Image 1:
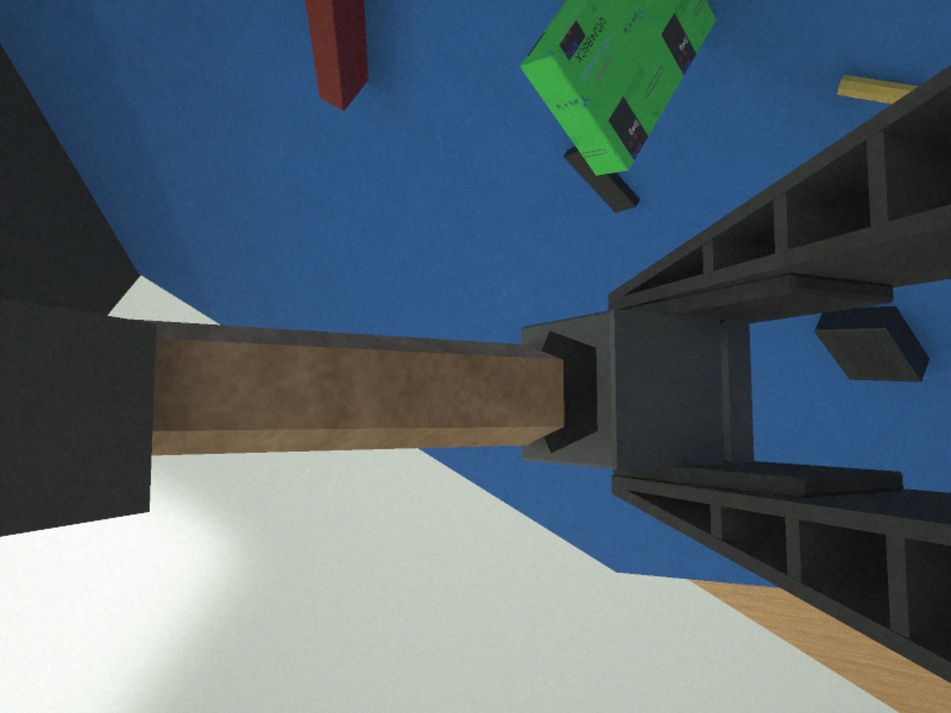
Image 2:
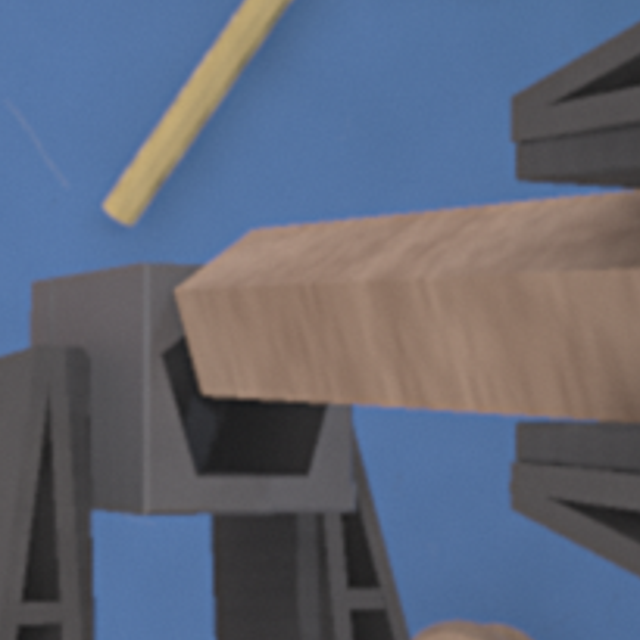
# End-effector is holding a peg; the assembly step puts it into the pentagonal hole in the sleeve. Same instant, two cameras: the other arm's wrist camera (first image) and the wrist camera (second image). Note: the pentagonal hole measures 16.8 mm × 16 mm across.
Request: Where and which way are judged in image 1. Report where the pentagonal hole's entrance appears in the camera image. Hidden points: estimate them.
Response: [562, 391]
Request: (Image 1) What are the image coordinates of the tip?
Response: [535, 394]
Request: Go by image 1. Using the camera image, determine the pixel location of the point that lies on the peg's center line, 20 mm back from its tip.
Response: [407, 391]
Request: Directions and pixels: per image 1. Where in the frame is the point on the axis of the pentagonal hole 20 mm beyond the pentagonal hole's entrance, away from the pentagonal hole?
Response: [427, 388]
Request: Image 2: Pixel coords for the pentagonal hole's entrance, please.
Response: [253, 389]
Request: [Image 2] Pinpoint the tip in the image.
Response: [252, 320]
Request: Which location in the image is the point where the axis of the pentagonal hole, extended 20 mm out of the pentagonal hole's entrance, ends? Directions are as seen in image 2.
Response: [384, 385]
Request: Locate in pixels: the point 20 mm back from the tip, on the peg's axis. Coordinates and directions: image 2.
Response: [384, 319]
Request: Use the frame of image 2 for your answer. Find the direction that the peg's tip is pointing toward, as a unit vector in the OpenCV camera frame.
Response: [-0.42, 0.07, 0.91]
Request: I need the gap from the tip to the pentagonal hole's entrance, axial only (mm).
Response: 0.4 mm
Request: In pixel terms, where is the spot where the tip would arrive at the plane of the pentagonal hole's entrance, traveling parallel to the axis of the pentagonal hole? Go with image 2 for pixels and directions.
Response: [249, 321]
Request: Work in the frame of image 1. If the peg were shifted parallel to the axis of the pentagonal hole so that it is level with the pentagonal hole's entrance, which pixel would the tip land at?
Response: [538, 394]
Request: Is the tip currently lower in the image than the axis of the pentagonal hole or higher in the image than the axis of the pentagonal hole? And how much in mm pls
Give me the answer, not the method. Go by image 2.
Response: higher, 5.6 mm
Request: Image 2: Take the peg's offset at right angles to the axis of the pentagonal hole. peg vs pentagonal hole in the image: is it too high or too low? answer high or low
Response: high
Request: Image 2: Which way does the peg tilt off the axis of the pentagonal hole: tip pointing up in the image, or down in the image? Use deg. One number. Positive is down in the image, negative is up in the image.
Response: -2.3
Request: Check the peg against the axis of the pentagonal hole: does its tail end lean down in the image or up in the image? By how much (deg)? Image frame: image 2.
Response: down, 2.3°
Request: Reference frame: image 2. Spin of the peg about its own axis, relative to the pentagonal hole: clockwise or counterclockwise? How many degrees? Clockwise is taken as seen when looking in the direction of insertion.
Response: 0.0°
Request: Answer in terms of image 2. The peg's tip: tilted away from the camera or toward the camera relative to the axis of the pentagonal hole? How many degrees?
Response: 0.0°
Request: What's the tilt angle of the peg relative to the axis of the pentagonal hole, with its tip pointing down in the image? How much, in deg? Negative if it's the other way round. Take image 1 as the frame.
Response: 0.2
